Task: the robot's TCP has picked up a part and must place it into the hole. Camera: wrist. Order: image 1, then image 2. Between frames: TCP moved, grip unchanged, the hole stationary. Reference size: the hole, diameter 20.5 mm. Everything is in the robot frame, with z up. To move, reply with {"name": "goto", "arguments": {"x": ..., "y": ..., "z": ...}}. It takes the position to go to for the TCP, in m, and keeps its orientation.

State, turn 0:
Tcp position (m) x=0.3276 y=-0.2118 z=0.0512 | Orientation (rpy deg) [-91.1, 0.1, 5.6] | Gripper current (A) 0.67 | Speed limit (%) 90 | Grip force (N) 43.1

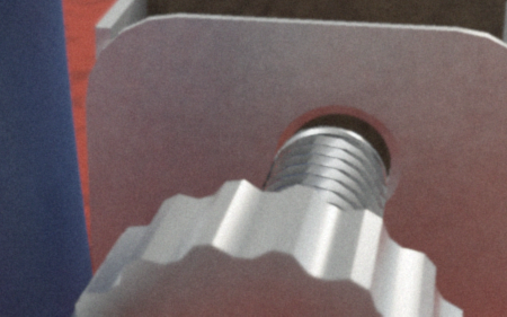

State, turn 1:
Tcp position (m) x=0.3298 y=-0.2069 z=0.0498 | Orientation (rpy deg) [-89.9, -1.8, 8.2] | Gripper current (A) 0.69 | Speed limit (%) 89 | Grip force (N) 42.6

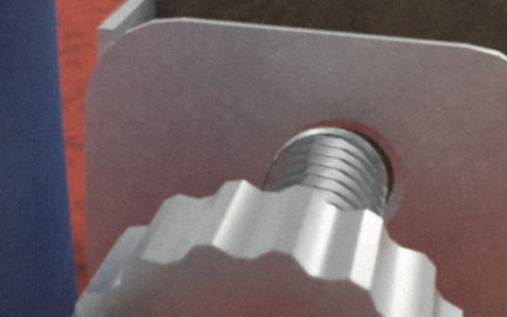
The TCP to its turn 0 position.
{"name": "goto", "arguments": {"x": 0.3276, "y": -0.2118, "z": 0.0512}}
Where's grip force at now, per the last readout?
42.6 N
